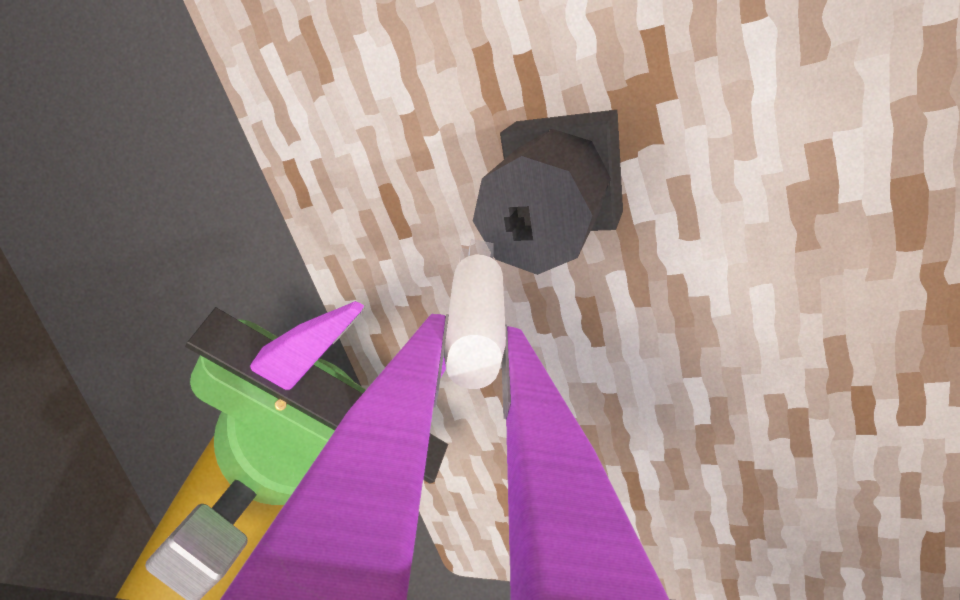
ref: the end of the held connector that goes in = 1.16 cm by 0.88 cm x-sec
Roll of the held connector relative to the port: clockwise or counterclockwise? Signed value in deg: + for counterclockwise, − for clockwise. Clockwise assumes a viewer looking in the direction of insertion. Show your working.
Across its tip, its midline runs from [463, 255] to [492, 261]
Matched to the port, that would run from [463, 260] to [493, 256]
So it's rolled about 21° clockwise
Answer: -21
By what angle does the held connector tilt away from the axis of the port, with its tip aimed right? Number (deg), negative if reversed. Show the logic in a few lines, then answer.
Tip at [478, 258]
50 mm back along its center line: [474, 351]
If it were straight, that would be at [401, 349]
The difference has a component of 69.3 px right
At about 4.3 px/mm, that's 69.3 / 4.3 = 16.1 mm
Its rear end leans asin(16.1 / 50) = 19° that way, so its tip points left
Answer: -19
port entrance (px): [520, 223]
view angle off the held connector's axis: 24°
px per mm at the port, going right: 2.9
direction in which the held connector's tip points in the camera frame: [0.02, -0.47, 0.88]
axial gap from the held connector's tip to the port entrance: 29.8 mm
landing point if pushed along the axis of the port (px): [508, 223]
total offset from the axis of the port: 4.6 mm
